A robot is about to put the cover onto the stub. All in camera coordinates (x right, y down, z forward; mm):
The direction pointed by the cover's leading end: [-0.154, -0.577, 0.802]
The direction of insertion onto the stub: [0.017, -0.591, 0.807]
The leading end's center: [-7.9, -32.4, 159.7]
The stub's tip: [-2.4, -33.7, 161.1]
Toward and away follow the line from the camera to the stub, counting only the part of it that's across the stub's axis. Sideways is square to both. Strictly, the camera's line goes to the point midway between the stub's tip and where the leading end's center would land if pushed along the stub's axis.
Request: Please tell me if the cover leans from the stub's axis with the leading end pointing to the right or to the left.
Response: left

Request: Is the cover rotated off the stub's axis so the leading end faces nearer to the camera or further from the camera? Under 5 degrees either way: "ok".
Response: ok

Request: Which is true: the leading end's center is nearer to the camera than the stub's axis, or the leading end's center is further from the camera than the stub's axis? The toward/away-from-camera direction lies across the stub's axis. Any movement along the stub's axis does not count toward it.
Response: further

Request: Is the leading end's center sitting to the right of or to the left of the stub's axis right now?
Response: left
